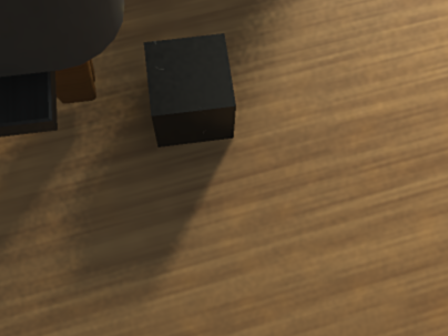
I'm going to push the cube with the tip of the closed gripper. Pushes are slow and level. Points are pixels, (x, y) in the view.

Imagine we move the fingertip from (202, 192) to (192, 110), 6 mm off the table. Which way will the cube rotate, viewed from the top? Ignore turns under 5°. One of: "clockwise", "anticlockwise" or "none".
none
